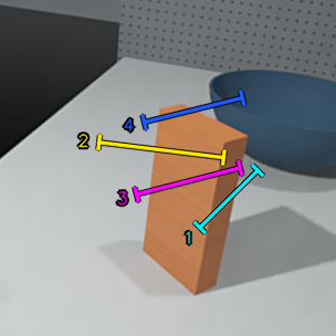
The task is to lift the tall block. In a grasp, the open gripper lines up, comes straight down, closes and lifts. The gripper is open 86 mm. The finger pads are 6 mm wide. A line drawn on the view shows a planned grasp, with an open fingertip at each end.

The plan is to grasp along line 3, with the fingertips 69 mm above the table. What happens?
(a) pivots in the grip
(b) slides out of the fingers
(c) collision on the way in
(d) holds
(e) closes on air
d
